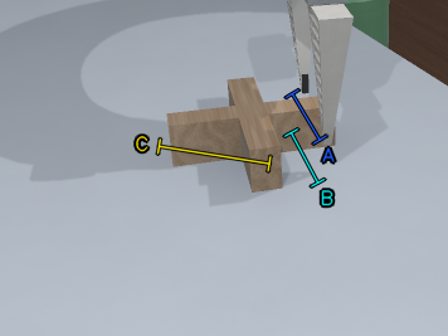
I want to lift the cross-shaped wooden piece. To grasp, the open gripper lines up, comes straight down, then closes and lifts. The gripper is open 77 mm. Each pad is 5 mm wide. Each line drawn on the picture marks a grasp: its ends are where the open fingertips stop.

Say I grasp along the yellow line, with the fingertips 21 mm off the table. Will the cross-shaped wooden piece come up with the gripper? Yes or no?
No
